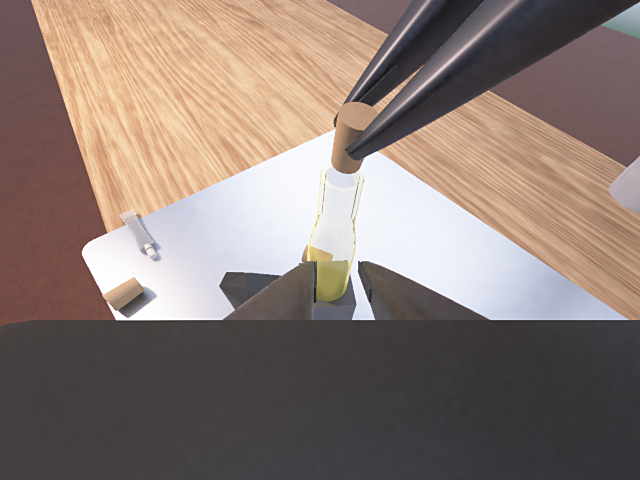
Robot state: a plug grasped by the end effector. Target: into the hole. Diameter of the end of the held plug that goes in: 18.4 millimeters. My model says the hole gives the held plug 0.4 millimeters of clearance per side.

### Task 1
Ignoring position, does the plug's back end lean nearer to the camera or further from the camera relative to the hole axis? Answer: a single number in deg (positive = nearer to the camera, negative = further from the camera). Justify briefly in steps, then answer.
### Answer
Lower end at (345, 162)
20 mm back along its center line: (354, 132)
If it were straight, that would be at (351, 129)
The difference has a component of 2.6 px nearer to the camera
At about 1.17 px/mm, that's 2.6 / 1.17 = 2.2 mm
Its back end leans asin(2.2 / 20) = 6° that way, so its lower end points further from the camera
Answer: 6

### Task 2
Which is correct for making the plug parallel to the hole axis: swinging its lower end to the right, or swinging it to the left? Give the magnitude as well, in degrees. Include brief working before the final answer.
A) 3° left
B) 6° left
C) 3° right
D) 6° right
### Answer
Lower end at (345, 162)
20 mm back along its center line: (354, 132)
If it were straight, that would be at (351, 129)
The difference has a component of 4.1 px to the right
At about 2.08 px/mm, that's 4.1 / 2.08 = 2.0 mm
Its back end leans asin(2.0 / 20) = 6° that way, so its lower end points to the left
Answer: D

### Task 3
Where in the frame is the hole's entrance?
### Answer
(342, 175)

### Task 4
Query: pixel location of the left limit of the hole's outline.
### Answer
(325, 173)

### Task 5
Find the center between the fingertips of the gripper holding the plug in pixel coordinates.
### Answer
(343, 141)

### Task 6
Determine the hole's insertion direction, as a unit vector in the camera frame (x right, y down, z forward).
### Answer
[-0.06, 0.62, 0.78]

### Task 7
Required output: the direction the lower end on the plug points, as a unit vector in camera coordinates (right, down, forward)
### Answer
[-0.14, 0.51, 0.85]

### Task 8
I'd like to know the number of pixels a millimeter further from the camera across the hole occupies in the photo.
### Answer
1.2

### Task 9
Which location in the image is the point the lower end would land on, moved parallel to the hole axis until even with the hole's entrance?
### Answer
(343, 175)

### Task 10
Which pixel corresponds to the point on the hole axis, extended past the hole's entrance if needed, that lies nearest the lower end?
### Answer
(344, 163)
